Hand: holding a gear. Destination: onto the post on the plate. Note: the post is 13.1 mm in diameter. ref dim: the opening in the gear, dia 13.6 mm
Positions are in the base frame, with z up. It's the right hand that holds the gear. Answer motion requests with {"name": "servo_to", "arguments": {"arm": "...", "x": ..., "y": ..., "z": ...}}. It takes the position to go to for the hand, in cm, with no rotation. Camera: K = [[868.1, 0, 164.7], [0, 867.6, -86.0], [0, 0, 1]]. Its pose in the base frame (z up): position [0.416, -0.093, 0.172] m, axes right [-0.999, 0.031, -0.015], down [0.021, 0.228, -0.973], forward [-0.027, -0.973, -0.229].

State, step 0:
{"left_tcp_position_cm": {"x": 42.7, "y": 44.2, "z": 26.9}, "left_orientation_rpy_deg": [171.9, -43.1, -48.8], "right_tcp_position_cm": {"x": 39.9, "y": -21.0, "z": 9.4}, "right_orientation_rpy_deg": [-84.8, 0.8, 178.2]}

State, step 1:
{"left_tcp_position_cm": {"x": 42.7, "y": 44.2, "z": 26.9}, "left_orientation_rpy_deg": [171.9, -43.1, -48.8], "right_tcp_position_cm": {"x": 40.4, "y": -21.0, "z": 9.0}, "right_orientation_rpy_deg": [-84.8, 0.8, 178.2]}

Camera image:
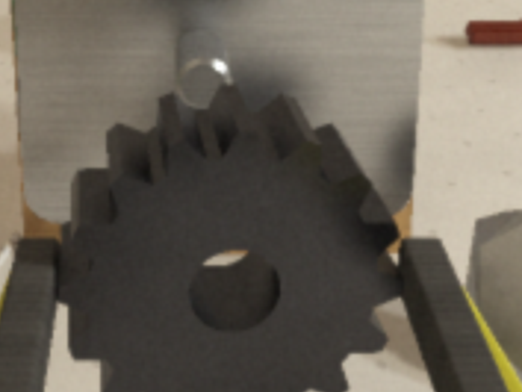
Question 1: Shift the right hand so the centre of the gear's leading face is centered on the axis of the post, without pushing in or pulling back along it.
{"name": "servo_to", "arguments": {"arm": "right", "x": 40.4, "y": -21.0, "z": 8.8}}
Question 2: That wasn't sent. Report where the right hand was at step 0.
{"x": 39.9, "y": -21.0, "z": 9.4}
